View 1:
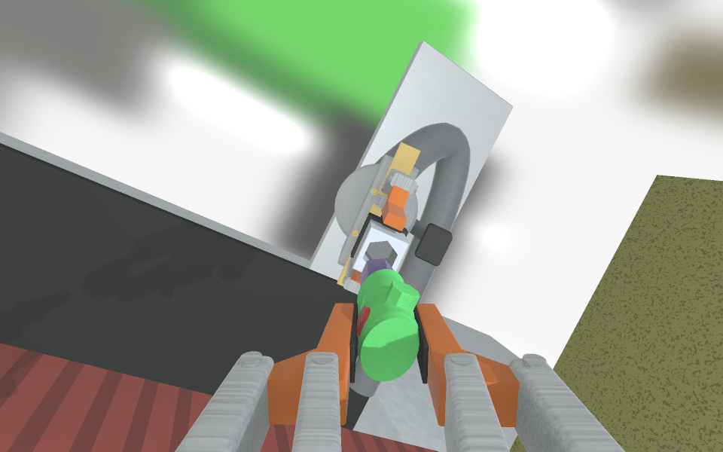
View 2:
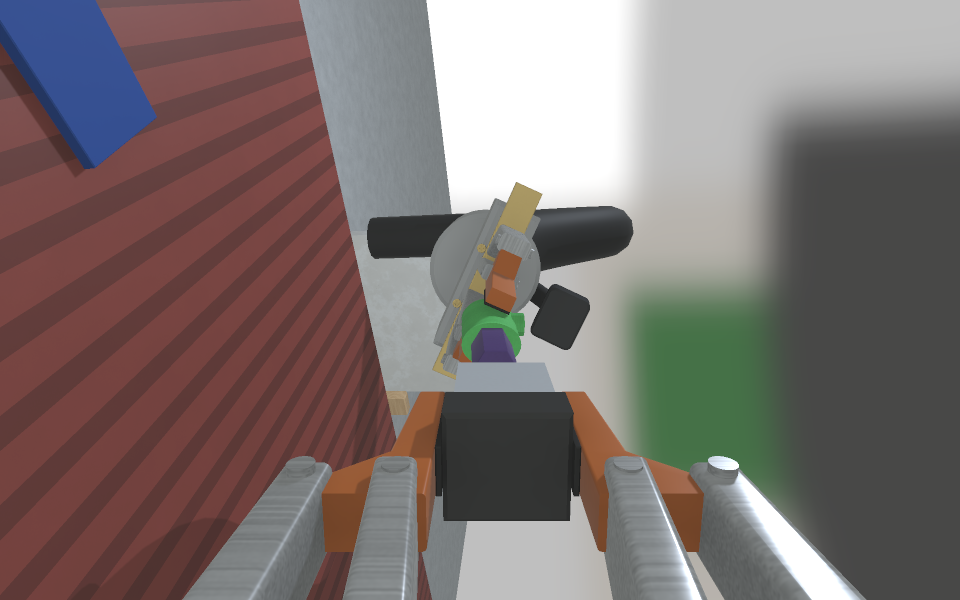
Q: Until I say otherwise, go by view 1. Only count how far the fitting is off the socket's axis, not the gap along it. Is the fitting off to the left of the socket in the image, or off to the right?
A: It's off to the left.
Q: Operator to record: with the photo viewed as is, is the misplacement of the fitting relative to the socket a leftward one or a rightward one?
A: Leftward
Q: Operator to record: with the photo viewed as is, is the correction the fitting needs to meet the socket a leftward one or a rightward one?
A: Rightward
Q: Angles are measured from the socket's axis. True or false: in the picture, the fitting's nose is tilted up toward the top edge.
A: True
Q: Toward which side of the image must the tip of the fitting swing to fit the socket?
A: Right
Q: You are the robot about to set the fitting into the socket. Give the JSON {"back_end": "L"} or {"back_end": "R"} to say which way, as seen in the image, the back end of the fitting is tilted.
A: {"back_end": "R"}
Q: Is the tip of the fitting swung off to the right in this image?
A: No.
